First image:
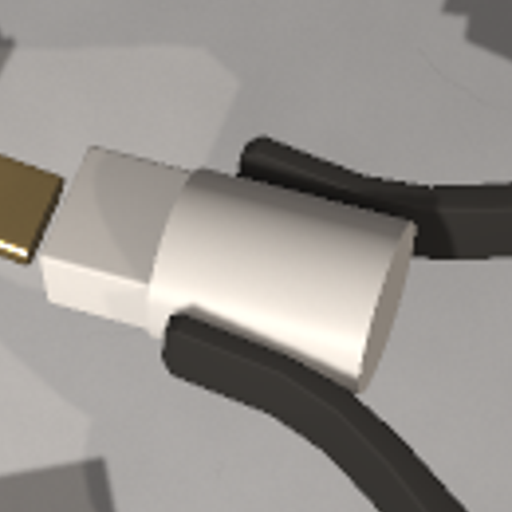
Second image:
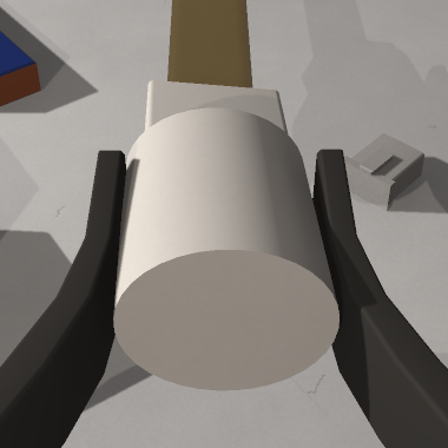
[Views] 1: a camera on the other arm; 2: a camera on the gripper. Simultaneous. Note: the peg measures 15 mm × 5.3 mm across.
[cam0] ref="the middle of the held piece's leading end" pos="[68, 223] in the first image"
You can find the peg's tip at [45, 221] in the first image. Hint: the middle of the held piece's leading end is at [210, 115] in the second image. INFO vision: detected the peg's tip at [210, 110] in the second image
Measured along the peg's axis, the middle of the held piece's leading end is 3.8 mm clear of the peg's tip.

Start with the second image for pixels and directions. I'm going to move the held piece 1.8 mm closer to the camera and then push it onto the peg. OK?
Not yet. That move goes the wrong way. Tilt the held piece's back end 2° left and 7° farther from the camera, pivoting on its leading end. Twist it 7° counterclockwise, as seen from its back end. Move the held piece 1.8 mm farther from the camera. Then guide it straight on.
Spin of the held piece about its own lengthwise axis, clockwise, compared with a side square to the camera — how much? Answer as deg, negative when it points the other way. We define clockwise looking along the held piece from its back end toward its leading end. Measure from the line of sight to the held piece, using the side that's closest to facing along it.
10
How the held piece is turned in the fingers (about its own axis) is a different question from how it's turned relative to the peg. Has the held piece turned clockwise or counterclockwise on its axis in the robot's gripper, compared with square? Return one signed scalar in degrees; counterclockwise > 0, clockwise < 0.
-7
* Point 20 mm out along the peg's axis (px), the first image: [169, 267]
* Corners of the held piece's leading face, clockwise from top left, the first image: [90, 142], [97, 192], [47, 303], [37, 257]
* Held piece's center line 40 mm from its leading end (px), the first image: [323, 292]
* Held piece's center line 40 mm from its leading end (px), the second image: [223, 271]
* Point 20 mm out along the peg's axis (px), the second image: [210, 188]
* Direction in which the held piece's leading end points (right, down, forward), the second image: [-0.07, -0.53, 0.84]
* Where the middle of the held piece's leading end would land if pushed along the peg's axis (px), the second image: [210, 101]
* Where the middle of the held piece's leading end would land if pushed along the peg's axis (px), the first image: [45, 215]
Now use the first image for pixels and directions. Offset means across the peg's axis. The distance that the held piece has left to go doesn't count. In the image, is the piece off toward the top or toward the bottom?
Top
